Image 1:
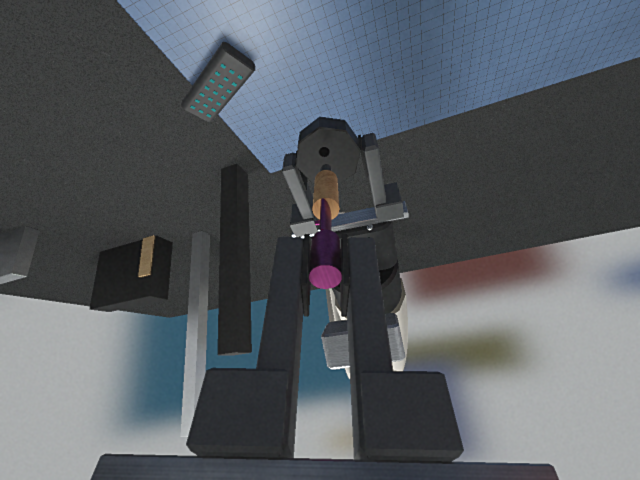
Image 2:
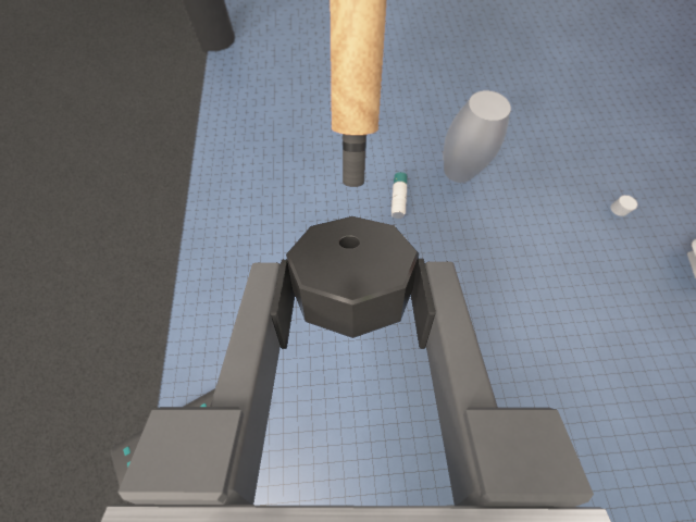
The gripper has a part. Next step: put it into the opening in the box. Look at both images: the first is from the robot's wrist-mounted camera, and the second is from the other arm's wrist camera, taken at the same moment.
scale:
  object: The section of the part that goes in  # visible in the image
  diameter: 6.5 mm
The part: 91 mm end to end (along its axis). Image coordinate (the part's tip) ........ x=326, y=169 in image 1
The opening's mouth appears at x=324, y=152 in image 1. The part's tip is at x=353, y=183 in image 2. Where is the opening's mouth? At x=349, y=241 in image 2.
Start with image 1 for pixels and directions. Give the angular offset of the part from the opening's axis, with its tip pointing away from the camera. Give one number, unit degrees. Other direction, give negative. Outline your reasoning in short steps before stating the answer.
If it were straight, the part would be seen about 30° from end-on
It's seen about 24° from end-on
Its back end leans 30 - 24 = 6° towards the camera, so its tip points away from the camera
Answer: 6
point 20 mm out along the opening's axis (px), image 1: x=323, y=168
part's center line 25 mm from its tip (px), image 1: x=326, y=188
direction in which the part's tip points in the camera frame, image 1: [0.02, -0.60, 0.80]
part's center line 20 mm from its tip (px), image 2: x=355, y=109
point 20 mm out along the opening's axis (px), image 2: x=348, y=189
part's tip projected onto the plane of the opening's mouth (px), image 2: x=353, y=241
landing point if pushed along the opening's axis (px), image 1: x=326, y=151

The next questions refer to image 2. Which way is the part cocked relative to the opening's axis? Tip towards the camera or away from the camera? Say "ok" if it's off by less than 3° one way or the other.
towards
